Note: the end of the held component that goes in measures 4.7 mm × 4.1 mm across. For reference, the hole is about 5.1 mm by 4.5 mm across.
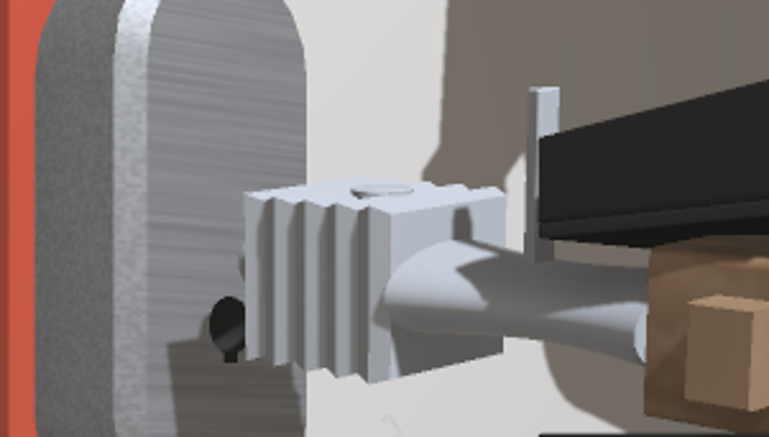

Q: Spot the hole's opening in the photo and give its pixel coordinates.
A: [230, 325]
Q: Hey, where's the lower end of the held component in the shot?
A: [257, 259]
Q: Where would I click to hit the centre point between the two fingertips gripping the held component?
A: [601, 338]
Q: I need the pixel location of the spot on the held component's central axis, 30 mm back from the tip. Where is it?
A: [608, 308]
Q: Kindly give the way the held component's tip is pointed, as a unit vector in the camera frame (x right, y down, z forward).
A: [-0.59, -0.17, 0.79]
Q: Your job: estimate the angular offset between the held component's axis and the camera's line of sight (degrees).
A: 45°
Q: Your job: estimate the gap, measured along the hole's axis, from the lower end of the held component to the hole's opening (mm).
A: 6.0 mm
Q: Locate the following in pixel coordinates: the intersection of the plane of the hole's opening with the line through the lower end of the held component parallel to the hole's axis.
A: [200, 265]
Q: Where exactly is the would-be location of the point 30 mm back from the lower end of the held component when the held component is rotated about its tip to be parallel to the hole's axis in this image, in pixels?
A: [612, 223]
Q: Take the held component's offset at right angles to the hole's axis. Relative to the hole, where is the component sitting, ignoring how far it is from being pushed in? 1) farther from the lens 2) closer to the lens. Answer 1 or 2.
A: 2
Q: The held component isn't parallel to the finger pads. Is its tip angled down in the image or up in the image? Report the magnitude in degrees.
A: up, 10°
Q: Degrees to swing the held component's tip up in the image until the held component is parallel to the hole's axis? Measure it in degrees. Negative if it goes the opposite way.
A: -10
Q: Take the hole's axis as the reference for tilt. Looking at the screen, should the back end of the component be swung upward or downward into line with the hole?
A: upward
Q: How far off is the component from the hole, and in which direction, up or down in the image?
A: 4.7 mm up
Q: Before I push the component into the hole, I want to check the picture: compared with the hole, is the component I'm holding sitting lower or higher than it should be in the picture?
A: higher
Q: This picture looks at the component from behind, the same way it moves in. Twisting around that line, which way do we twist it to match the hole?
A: Clockwise.
